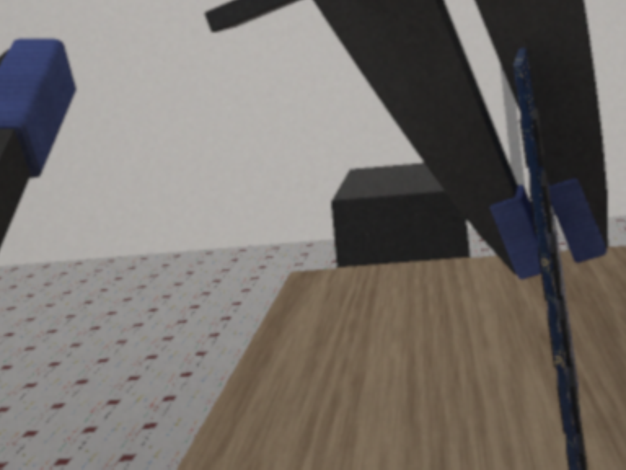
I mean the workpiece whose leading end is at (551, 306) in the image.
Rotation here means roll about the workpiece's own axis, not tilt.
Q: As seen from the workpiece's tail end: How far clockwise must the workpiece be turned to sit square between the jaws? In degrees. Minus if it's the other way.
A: 14
